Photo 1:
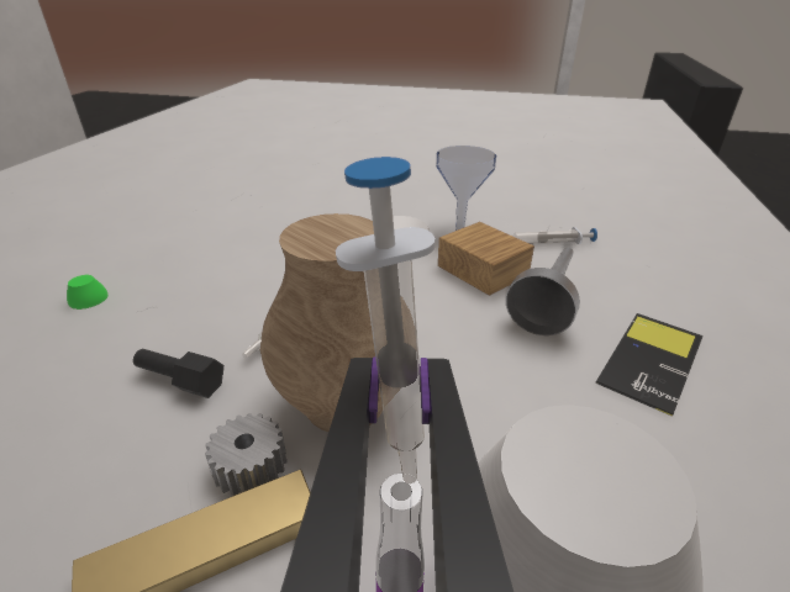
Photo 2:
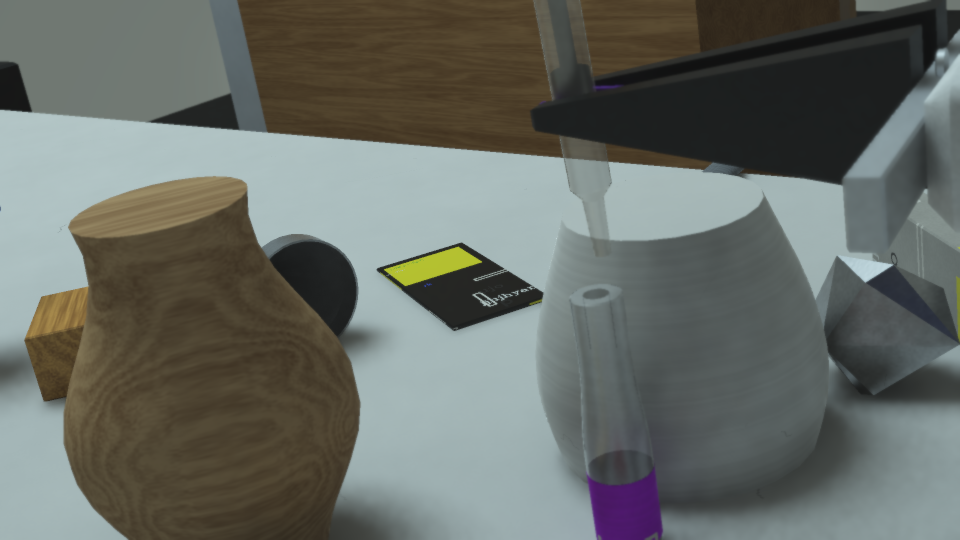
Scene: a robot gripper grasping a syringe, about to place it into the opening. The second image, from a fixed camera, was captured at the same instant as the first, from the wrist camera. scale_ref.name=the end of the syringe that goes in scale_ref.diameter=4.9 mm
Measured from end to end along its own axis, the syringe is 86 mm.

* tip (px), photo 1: (410, 477)
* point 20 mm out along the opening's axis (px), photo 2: (584, 212)
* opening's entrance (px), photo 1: (401, 491)
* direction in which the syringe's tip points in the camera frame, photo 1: [0.08, 0.83, 0.55]
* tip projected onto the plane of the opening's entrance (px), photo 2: (608, 290)
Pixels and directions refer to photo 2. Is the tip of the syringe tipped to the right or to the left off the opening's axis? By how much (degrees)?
2° right
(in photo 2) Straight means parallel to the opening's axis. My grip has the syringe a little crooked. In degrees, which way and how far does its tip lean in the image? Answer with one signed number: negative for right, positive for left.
-2°
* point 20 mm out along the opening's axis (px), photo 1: (401, 445)
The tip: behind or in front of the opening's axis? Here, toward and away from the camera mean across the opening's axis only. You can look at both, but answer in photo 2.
behind
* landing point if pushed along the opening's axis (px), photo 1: (409, 497)
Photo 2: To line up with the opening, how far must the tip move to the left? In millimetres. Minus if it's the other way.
2.9
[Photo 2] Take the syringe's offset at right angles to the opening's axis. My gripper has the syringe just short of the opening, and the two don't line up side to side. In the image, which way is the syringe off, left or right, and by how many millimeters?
Right, 2.9 mm
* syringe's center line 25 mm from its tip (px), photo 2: (584, 152)
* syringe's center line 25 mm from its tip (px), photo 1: (403, 413)
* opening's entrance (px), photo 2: (595, 293)
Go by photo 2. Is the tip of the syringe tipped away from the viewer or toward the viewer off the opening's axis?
away
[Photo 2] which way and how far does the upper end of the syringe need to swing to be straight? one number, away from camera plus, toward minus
+4°
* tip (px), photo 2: (602, 253)
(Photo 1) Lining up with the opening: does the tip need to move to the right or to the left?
left
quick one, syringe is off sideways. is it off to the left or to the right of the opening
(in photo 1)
to the right
